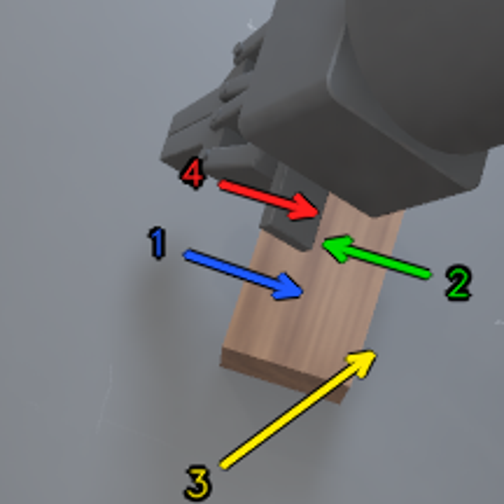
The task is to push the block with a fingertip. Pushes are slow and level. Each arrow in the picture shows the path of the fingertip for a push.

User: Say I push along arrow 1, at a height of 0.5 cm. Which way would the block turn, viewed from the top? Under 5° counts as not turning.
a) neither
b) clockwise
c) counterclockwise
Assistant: a
